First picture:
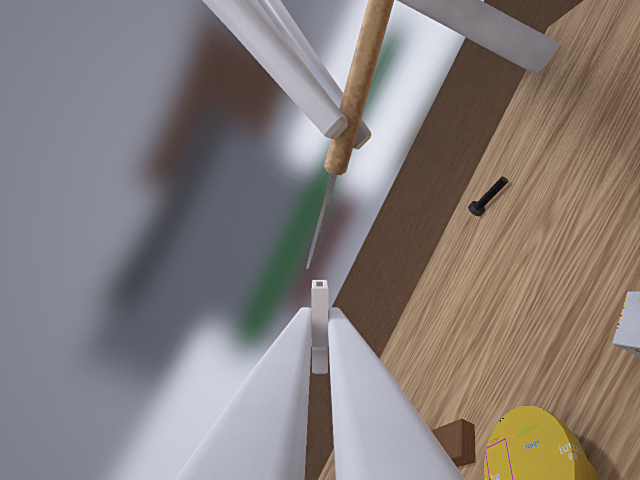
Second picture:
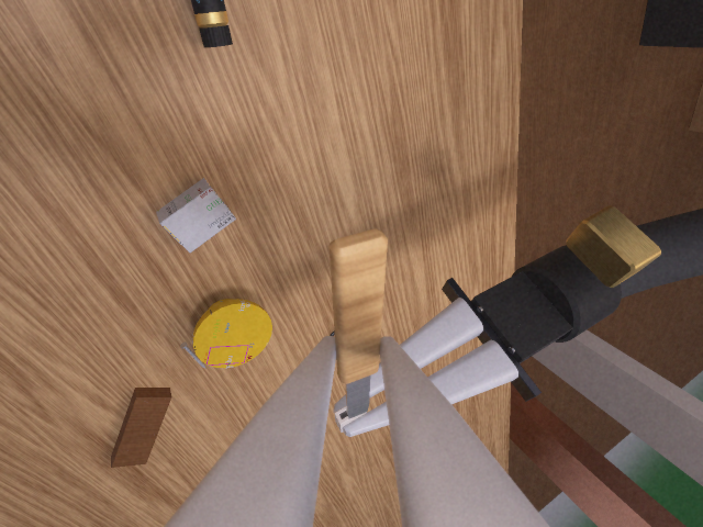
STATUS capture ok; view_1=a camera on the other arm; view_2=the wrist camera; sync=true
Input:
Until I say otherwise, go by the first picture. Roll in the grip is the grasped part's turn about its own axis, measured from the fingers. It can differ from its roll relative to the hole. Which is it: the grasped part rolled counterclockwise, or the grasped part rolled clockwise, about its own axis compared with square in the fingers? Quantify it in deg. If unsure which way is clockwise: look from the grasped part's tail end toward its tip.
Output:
counterclockwise, 23°
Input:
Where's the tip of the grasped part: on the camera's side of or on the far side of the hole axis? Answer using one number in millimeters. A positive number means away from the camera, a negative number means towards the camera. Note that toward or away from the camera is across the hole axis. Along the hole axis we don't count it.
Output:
-1.3
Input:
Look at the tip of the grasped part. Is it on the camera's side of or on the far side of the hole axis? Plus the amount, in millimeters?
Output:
camera's side, 1.3 mm
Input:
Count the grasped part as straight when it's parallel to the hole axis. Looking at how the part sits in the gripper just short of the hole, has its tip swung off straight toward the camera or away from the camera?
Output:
Its tip has swung 8° away from the camera.
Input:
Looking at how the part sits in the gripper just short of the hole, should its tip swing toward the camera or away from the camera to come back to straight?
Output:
Its tip should swing 8° toward the camera.
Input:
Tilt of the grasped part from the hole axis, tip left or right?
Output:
left
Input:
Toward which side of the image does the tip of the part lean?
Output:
Left
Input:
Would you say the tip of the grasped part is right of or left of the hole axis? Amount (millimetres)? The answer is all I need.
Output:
left, 5.0 mm
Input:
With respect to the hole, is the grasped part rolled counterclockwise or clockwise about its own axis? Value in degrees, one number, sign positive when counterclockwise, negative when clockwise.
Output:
-7
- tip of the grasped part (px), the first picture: (309, 265)
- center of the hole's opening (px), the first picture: (320, 283)
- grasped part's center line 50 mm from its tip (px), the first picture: (338, 159)
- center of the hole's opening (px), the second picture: (351, 410)
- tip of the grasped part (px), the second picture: (357, 414)
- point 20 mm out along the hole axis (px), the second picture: (351, 404)
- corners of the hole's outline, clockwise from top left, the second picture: (339, 414), (360, 401), (363, 406), (341, 419)
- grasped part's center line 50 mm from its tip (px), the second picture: (358, 365)
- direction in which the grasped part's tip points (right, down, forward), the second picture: [0.01, 0.72, 0.69]
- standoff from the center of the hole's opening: 8.6 mm
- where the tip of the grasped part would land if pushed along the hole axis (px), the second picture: (357, 417)
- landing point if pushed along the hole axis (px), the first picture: (309, 284)
